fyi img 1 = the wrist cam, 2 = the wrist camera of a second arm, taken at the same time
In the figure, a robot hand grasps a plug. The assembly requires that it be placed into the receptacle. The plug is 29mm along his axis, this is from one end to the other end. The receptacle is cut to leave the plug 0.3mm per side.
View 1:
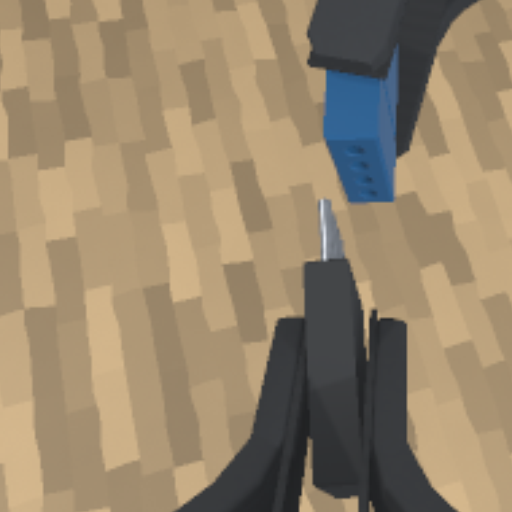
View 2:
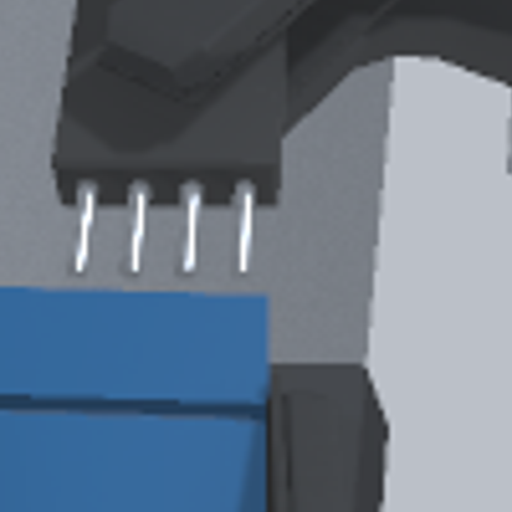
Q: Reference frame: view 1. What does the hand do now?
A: Swing the plug's rear end 6° left, pivoting on its tip. Roll it 3° counterclockwise, as seen from its rear end. Move the plug 0.0031 m right and 0.0005 m to the far side. Then slide it straight in.
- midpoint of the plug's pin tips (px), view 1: x=331, y=222
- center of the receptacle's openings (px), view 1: x=361, y=173
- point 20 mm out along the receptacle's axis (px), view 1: x=355, y=344
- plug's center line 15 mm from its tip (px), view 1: x=339, y=354
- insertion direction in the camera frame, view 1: [0.02, -0.95, 0.30]
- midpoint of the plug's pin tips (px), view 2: x=158, y=275
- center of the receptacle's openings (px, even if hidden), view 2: x=130, y=319
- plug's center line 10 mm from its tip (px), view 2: x=169, y=157
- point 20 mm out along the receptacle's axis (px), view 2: x=153, y=99
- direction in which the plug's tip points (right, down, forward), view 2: [-0.06, 0.83, -0.56]
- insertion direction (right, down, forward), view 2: [-0.05, 0.77, -0.64]
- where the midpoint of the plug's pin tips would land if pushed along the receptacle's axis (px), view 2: x=151, y=352
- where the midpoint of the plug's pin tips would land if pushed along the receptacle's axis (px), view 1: x=334, y=170
